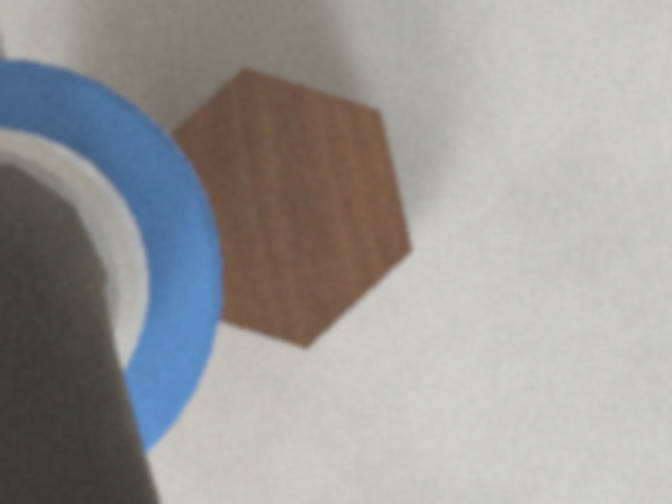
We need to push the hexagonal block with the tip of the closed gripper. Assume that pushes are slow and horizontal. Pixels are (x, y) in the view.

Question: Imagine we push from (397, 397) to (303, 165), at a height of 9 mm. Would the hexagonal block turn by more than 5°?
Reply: Yes.
